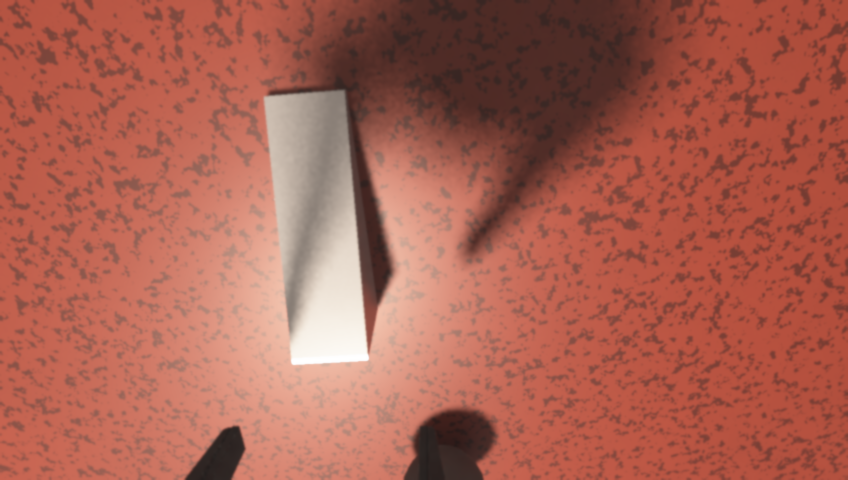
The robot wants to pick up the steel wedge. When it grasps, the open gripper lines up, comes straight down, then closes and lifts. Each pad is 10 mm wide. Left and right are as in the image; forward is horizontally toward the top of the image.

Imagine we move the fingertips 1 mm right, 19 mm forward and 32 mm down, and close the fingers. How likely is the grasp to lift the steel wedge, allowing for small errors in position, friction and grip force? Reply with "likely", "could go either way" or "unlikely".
could go either way

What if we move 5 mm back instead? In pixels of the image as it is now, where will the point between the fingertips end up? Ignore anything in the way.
(332, 447)

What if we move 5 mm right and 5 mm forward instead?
(345, 423)

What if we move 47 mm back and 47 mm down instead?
(364, 420)

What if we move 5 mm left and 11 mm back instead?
(318, 462)

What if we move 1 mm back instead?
(331, 439)

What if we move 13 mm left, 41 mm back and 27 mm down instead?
(322, 451)

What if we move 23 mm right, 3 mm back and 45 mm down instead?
(414, 346)
